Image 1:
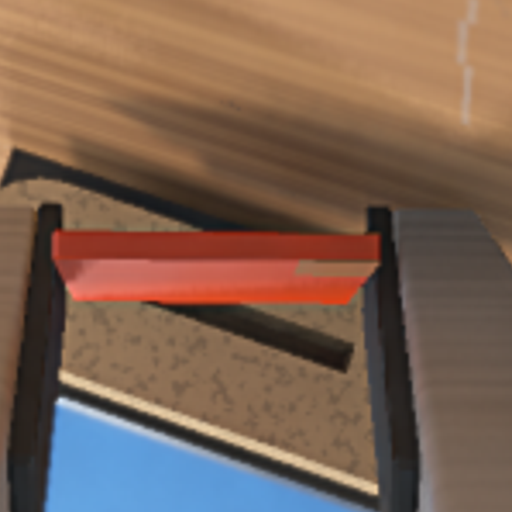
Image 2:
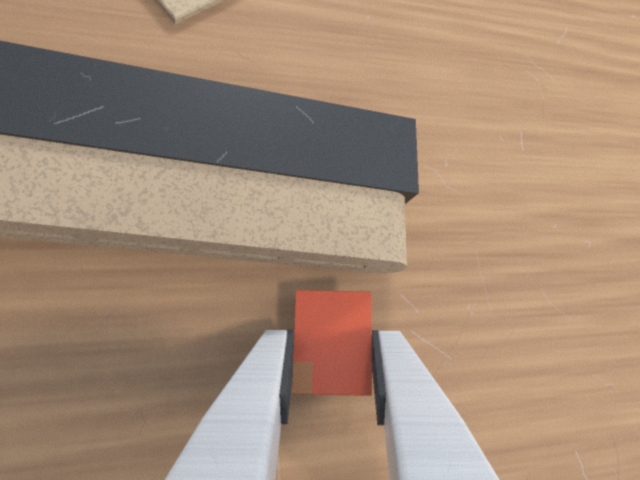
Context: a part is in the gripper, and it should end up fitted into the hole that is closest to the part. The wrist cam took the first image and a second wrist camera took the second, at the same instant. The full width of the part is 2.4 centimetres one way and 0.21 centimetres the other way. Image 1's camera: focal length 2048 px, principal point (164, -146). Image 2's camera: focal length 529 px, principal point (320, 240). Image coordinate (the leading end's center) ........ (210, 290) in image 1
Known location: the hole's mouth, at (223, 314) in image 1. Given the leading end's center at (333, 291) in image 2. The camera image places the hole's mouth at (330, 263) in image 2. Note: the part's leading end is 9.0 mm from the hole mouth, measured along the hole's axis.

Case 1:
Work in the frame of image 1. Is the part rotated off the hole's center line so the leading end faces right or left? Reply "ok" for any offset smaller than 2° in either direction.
ok

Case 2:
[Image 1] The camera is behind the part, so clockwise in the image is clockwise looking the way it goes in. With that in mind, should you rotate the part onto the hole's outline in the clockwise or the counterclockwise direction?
Rotate it in the clockwise direction.

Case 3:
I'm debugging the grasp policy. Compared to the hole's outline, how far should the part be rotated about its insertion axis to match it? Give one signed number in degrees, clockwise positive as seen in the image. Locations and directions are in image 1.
18.5°

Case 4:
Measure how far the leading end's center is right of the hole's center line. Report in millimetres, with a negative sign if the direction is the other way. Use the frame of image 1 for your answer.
-1.2

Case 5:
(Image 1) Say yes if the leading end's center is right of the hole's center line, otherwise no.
no

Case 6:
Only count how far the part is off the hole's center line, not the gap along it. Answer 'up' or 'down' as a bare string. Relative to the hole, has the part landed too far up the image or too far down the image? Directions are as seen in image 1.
up

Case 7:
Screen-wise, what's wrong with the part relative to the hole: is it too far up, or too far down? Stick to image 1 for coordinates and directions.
It's too far up on the screen.
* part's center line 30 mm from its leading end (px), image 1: (216, 249)
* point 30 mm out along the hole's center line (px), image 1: (227, 277)
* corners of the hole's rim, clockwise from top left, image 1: (102, 254), (355, 344), (346, 374), (92, 284)
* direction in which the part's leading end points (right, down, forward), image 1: [0.01, 0.30, 0.95]
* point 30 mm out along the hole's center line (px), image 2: (329, 357)
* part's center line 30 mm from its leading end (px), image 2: (331, 388)
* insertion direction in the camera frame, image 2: [0.02, -0.95, 0.31]
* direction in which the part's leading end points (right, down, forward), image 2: [0.03, -0.95, 0.31]
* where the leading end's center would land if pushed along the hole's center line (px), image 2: (334, 264)
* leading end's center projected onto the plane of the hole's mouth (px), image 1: (210, 300)
